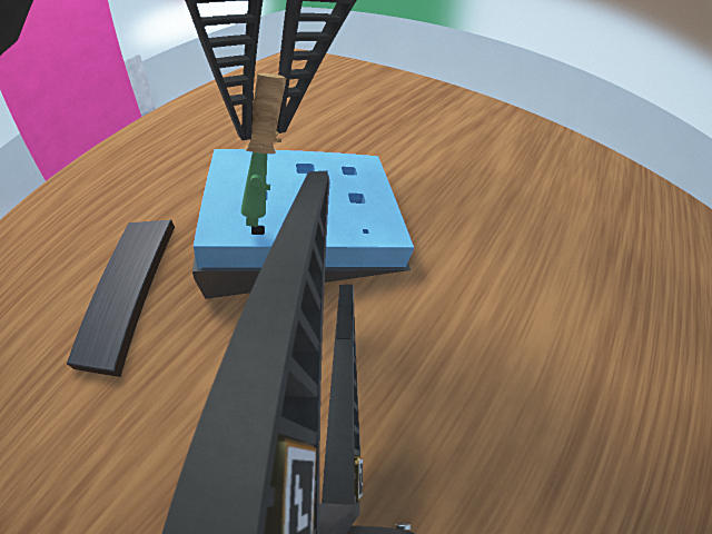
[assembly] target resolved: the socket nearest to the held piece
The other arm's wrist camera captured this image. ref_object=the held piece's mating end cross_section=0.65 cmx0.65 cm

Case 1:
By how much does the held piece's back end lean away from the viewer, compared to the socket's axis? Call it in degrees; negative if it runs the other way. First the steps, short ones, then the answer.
If it were straight, the held piece would be seen about 47° from end-on
It's seen about 54° from end-on
Its back end leans 54 - 47 = 7° away from the viewer, so its leading end points toward the viewer
=> +7
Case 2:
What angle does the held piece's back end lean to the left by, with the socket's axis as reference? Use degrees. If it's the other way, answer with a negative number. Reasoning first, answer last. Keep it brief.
Leading end at (252, 222)
50 mm back along its center line: (262, 133)
If it were straight, that would be at (253, 138)
The difference has a component of 8.8 px to the right
At about 2.24 px/mm, that's 8.8 / 2.24 = 3.9 mm
Its back end leans asin(3.9 / 50) = 4° that way, so its leading end points to the left
=> -4
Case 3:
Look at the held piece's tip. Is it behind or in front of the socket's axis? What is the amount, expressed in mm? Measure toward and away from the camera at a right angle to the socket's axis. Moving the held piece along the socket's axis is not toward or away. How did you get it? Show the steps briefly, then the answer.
Leading end at (252, 222), socket at (257, 230)
Gap along the axis ≈ 7.0 mm
Pushed straight in, it lands at (252, 232)
Its miss has a component of 2.3 px toward the viewer
Scale that way ≈ 1.29 px/mm
Offset = 2.3 / 1.29 = 1.8 mm
=> In front, 1.8 mm
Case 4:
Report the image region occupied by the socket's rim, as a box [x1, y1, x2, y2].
[251, 225, 264, 234]
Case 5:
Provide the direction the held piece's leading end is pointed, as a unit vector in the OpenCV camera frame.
[-0.26, 0.73, 0.63]
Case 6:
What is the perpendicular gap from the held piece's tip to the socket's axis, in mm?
3.6 mm
